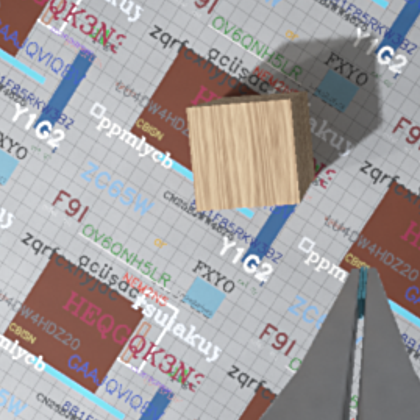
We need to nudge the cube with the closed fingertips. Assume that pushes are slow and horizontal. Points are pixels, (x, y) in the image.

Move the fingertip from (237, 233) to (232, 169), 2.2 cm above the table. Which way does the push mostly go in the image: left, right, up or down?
up

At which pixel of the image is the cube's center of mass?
(256, 145)

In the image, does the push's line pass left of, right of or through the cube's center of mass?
Left of it

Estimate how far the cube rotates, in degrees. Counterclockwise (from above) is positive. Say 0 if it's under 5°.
-13
